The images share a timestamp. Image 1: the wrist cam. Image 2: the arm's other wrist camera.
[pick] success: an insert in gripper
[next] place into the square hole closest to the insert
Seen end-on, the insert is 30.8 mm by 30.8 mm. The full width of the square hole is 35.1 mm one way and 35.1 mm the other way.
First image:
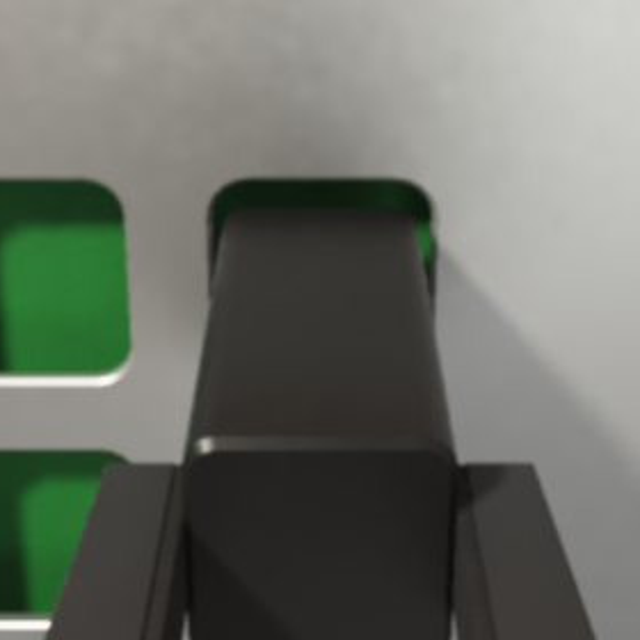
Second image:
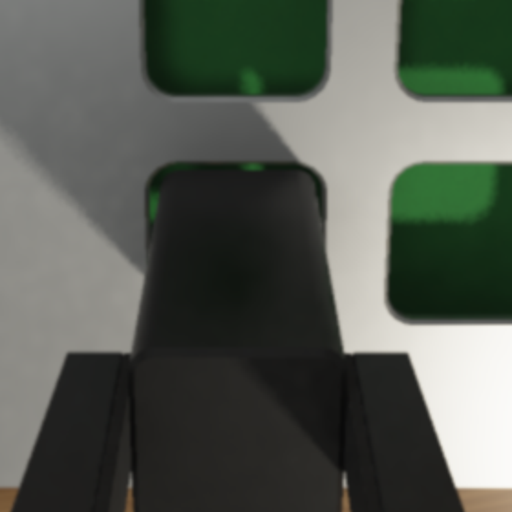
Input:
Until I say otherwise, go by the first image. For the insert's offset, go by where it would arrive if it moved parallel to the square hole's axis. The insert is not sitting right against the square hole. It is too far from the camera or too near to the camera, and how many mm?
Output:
Too far from the camera, by 1.6 mm.
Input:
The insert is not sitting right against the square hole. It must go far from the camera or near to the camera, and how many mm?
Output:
Near to the camera, by 1.6 mm.
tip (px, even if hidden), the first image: (319, 293)
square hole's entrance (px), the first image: (322, 284)
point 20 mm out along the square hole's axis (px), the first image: (322, 342)
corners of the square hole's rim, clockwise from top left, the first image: (210, 182), (434, 182), (428, 380), (216, 380)
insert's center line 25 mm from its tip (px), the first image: (319, 368)
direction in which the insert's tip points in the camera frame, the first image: [0.00, -0.34, 0.94]
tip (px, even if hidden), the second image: (237, 238)
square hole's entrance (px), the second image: (235, 245)
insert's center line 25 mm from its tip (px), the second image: (237, 297)
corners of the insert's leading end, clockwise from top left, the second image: (165, 172), (309, 172), (307, 302), (168, 302)
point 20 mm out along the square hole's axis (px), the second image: (235, 291)
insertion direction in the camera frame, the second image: [0.00, -0.31, 0.95]
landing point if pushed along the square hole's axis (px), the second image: (237, 238)
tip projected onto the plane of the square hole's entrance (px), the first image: (319, 293)
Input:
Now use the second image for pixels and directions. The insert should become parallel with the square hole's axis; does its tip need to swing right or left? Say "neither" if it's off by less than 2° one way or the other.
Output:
neither
